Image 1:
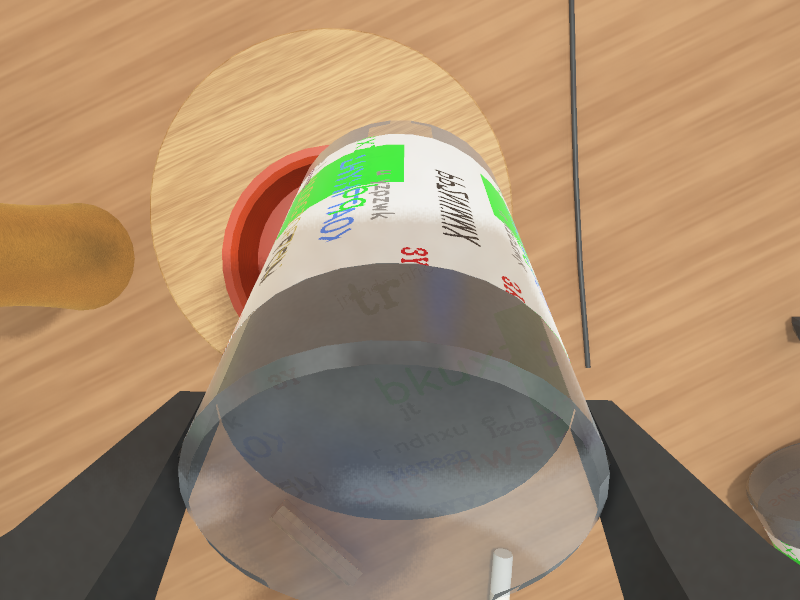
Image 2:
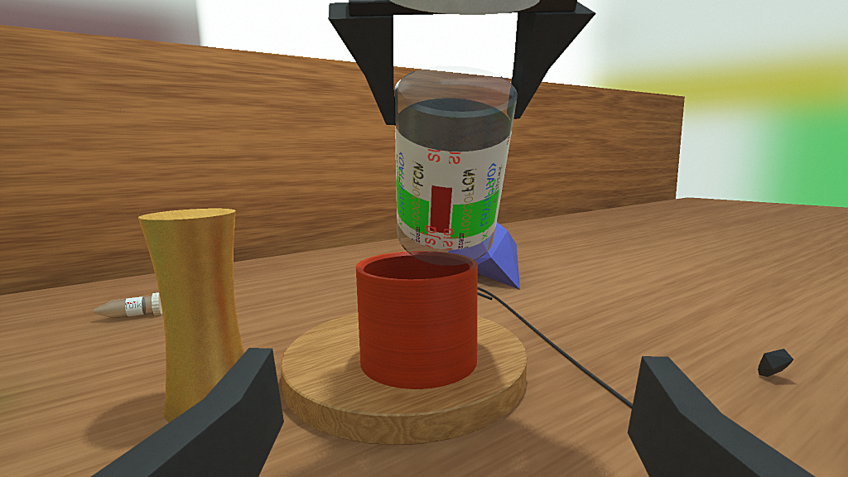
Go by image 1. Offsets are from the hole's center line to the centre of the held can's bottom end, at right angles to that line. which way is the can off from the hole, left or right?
right

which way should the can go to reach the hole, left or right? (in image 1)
left

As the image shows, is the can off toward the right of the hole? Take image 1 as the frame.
Yes

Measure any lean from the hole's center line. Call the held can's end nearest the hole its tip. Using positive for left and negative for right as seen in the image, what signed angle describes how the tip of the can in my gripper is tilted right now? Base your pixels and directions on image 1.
-2.3°

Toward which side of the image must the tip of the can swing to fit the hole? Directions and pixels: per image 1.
Left

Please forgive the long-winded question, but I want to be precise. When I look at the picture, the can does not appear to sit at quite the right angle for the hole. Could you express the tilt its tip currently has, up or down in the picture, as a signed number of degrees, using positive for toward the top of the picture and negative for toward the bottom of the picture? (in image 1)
+29.9°

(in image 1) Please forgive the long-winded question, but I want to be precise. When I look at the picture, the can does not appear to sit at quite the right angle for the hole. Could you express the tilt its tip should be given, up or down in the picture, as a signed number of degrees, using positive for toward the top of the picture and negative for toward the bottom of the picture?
-29.9°

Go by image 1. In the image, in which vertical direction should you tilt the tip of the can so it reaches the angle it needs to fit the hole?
Down

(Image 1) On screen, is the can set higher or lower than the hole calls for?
higher

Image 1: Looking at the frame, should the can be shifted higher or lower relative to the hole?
Lower

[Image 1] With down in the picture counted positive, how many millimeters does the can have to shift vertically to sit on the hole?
11.3 mm
